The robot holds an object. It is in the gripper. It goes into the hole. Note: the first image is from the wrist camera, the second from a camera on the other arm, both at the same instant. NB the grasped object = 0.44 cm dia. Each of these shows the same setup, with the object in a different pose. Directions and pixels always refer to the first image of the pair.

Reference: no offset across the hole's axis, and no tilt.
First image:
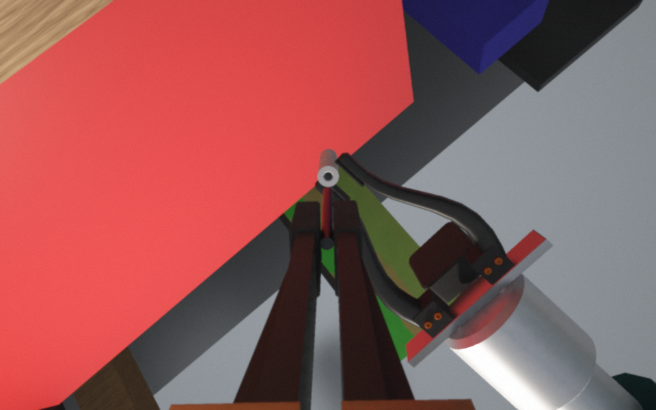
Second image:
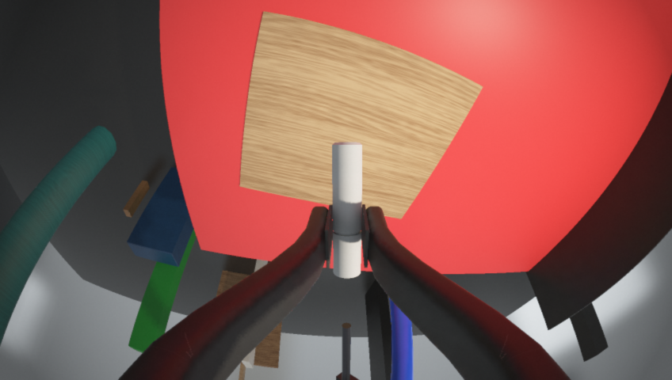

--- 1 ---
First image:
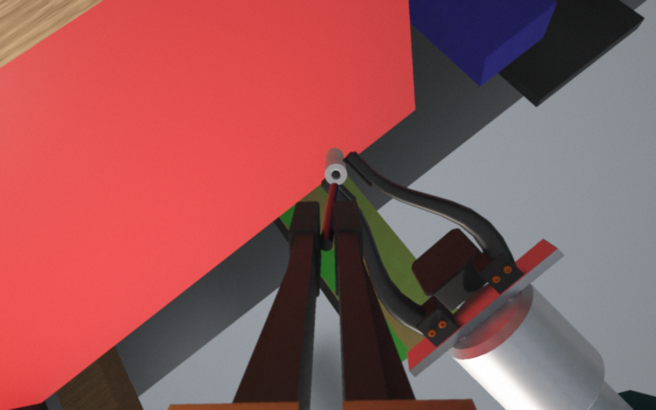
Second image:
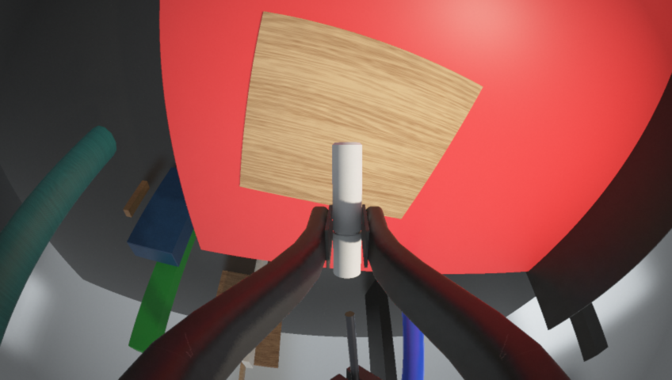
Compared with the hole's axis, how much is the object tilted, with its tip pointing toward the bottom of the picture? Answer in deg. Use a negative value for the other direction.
-3.3

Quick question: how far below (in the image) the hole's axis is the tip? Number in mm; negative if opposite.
1.0
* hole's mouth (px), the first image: (335, 174)
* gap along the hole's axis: 22.4 mm

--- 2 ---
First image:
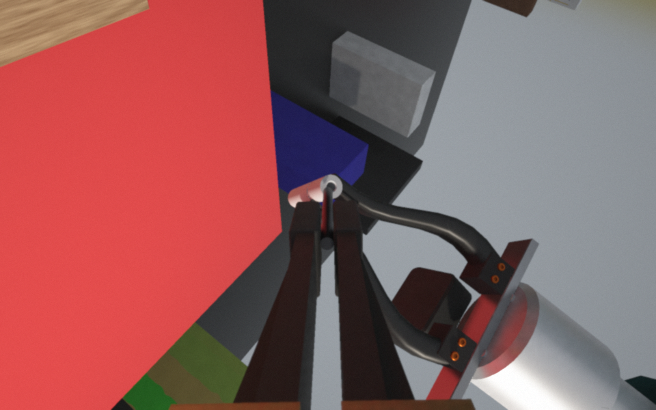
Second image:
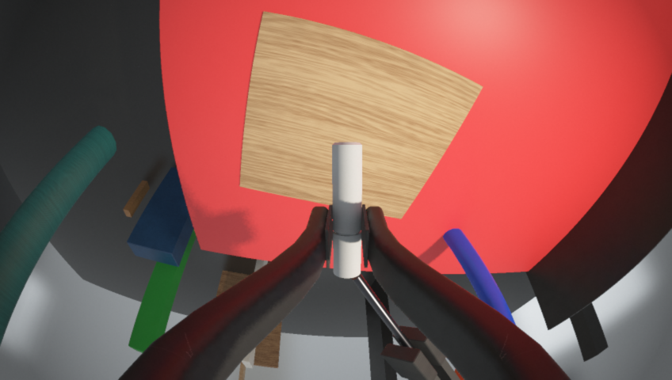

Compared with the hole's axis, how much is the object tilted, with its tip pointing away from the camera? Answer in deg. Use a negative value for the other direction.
28.7

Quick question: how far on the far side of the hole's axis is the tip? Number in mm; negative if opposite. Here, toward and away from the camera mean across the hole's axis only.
-3.6
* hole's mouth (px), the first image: (331, 186)
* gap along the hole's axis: 2.5 mm

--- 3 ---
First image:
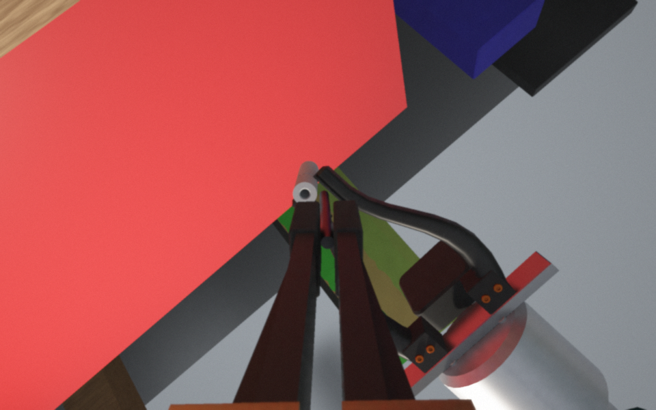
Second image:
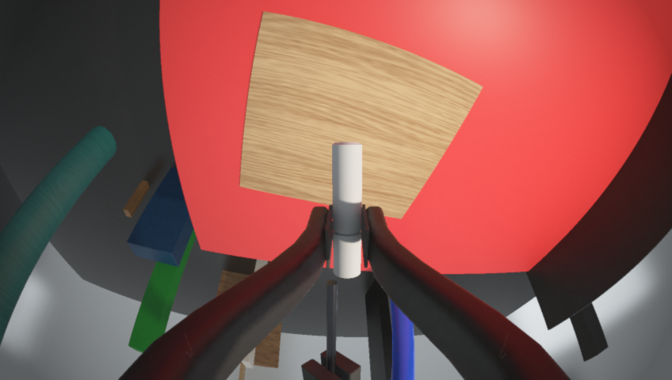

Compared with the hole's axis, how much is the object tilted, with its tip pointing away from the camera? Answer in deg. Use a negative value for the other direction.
1.4
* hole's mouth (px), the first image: (304, 193)
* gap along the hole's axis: 1.4 mm

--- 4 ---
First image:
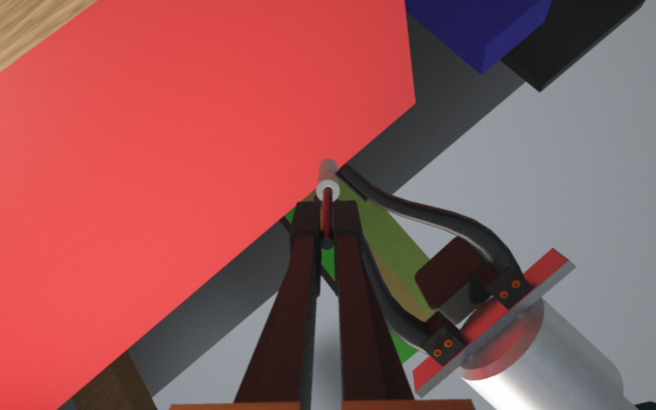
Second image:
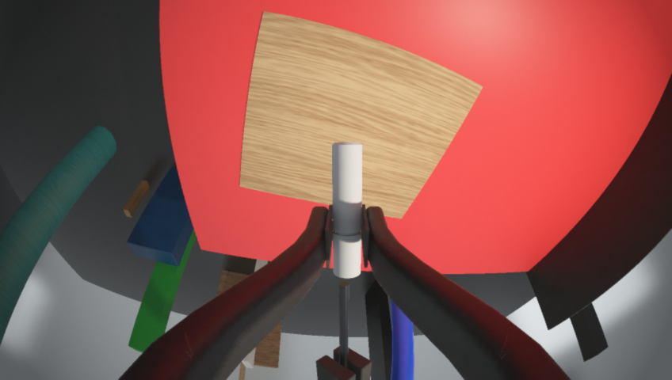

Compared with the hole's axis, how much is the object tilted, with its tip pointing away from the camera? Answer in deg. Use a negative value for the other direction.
0.0

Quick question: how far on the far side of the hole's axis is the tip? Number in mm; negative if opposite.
-1.7
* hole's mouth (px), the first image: (327, 191)
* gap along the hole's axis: 6.5 mm
